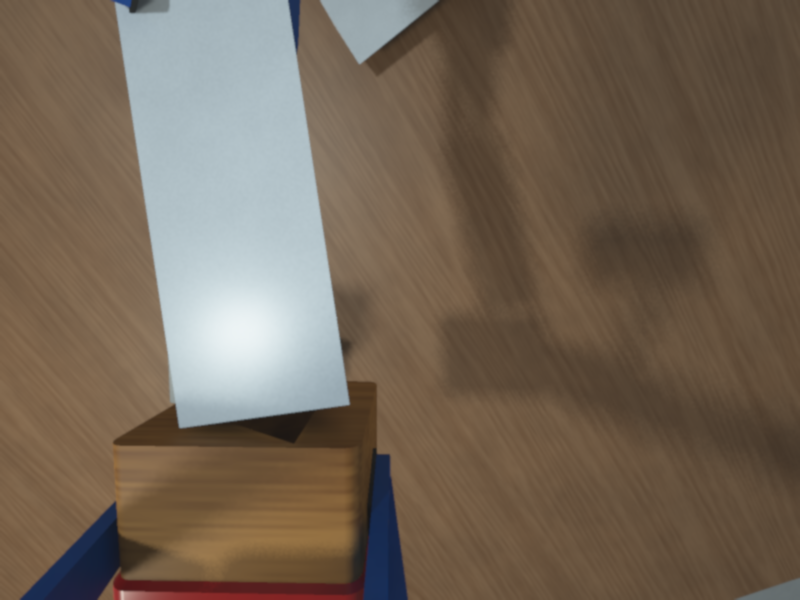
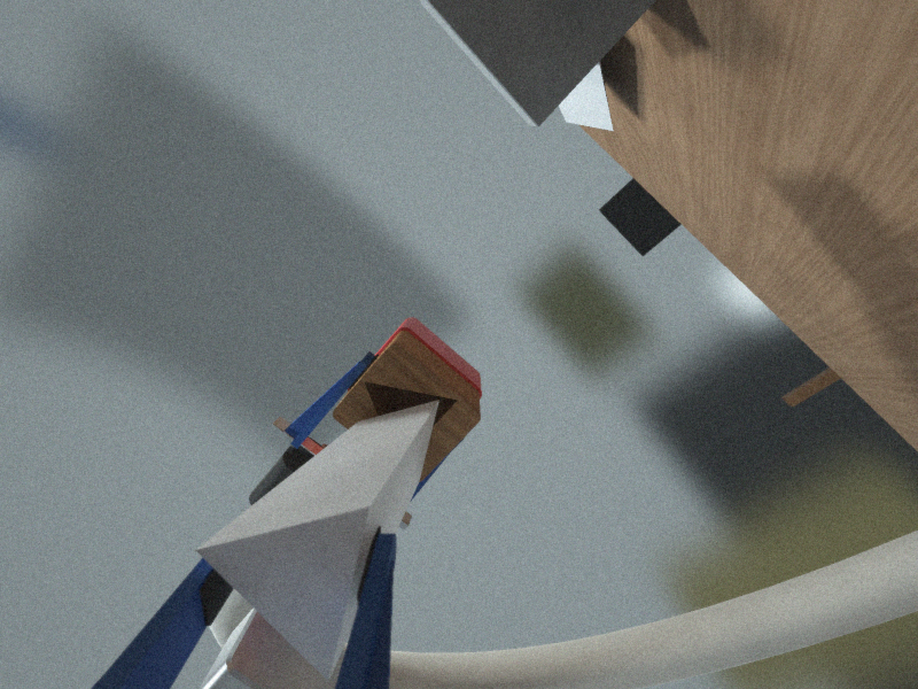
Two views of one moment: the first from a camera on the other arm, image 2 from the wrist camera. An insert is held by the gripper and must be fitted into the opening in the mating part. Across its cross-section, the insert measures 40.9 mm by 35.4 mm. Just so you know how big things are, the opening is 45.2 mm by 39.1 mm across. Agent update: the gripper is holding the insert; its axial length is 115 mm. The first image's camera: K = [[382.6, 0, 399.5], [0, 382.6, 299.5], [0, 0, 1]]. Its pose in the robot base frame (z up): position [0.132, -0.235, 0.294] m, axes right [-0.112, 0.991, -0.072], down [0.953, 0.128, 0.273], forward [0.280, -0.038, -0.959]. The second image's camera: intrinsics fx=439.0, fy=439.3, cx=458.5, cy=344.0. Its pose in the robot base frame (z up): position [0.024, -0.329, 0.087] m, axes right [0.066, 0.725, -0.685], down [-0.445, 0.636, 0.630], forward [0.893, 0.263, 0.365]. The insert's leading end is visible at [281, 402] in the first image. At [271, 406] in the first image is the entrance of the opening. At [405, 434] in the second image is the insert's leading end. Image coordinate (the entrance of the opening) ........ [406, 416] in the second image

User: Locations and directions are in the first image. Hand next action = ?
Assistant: Swing the insert's back end 7 degrees right and 7 degrees towards the camera, pivoting on its tip. Turn it 28 degrees clockwise, as seen from its back end. Move the insert 2.8 mm left and 7.5 mm away from the camera. Then guide it straight in.
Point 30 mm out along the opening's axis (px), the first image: [268, 299]
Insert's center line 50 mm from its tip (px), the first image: [253, 214]
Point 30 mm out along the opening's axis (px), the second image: [396, 444]
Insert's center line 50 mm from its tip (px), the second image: [377, 472]
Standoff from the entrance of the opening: 3.3 mm
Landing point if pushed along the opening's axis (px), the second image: [406, 431]
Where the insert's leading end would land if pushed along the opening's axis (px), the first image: [282, 414]
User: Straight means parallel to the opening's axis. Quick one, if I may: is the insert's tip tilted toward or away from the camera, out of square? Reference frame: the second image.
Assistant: Away
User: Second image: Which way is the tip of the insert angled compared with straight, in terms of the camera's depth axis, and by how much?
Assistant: Away from the camera, 8°
